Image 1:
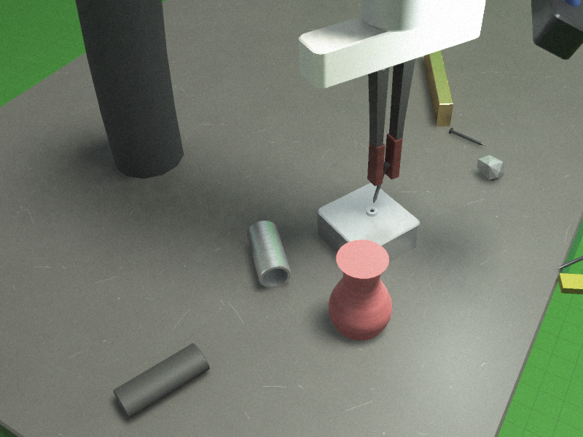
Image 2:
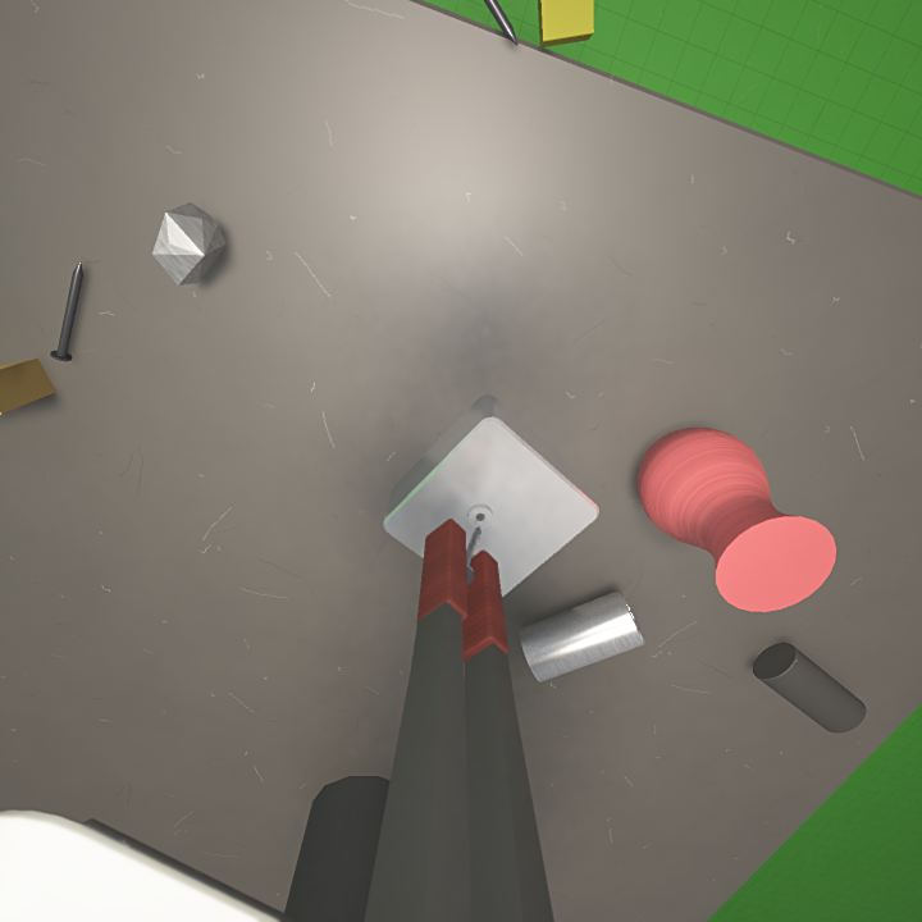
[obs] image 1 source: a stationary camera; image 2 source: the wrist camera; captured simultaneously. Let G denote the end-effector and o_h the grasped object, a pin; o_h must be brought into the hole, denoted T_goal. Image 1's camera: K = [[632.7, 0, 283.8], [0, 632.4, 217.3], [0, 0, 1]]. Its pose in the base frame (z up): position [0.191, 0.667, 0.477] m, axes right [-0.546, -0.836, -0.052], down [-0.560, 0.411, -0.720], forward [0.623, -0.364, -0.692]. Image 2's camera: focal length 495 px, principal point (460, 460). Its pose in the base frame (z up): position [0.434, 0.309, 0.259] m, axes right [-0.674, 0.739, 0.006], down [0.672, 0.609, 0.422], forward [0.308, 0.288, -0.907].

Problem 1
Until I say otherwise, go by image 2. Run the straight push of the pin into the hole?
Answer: No. Swing the pin's rear end 9° right and 11° to the far side, pivoting on its tip. Shift the pin 0.8 mm right and 0.9 mm to the far side. Then slide it straight in.
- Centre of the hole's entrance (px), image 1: (372, 210)
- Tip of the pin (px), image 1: (373, 203)
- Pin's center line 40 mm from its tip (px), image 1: (385, 165)
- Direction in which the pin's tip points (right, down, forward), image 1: [-0.17, 0.79, 0.60]
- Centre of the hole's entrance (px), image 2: (480, 518)
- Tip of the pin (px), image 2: (479, 527)
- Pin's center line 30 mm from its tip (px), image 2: (468, 559)
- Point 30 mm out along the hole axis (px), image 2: (483, 561)
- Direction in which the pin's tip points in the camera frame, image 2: [0.16, -0.24, 0.96]
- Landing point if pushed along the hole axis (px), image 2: (478, 516)
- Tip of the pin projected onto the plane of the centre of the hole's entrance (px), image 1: (373, 209)
